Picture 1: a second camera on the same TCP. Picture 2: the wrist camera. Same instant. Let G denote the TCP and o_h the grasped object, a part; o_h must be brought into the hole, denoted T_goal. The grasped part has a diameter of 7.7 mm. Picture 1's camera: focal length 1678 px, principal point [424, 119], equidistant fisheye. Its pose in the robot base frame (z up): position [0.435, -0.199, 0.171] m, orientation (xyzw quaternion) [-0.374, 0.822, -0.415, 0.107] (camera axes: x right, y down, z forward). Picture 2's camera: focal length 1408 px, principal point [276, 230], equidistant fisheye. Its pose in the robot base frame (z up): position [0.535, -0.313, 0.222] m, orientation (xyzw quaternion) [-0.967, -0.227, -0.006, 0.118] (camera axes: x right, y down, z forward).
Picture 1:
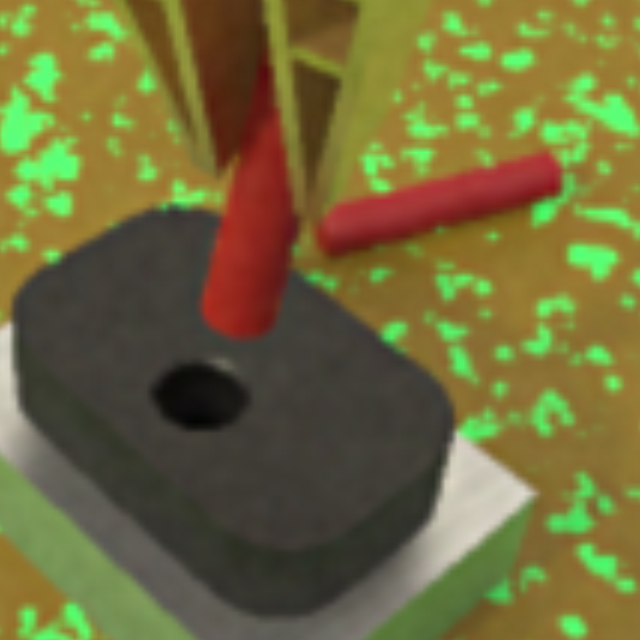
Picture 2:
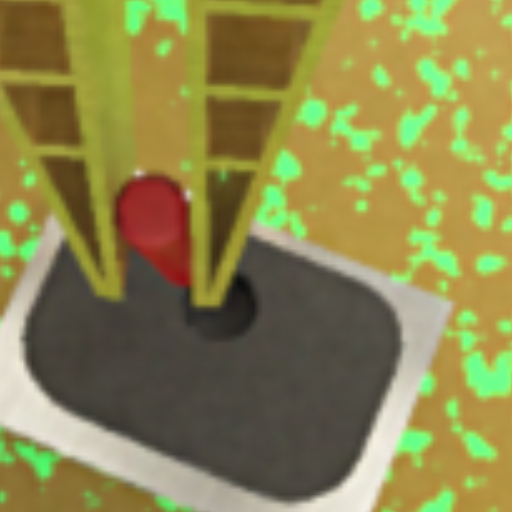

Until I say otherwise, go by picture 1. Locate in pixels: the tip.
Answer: [237, 317]

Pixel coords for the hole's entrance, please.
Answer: [200, 393]

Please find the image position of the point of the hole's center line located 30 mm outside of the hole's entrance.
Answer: [213, 192]

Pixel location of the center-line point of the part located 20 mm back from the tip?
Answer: [276, 166]

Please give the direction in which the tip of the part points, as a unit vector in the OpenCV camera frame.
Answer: [-0.25, 0.78, 0.57]

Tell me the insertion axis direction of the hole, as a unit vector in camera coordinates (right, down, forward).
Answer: [-0.14, 0.76, 0.63]

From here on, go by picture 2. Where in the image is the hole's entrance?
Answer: [219, 302]

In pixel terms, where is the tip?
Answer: [187, 256]

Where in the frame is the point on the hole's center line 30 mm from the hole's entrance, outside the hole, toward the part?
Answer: [226, 257]

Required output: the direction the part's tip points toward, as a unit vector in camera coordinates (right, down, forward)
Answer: [0.03, 0.14, 0.99]

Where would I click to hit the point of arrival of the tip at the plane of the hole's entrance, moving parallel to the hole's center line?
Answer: [186, 282]

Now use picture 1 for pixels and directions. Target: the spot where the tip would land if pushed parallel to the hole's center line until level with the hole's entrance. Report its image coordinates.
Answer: [228, 424]

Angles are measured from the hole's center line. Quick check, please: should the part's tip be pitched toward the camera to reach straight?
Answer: No

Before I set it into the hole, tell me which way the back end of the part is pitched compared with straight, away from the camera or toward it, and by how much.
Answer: Away from the camera by 3°

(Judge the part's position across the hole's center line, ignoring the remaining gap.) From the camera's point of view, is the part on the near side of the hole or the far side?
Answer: The near side.

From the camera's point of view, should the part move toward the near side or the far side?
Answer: Toward the far side.

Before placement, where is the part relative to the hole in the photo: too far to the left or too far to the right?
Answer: It's too far to the right.

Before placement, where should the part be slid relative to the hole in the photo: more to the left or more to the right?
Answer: It should be slid more to the left.

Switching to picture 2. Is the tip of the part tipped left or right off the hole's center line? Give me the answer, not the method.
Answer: Right
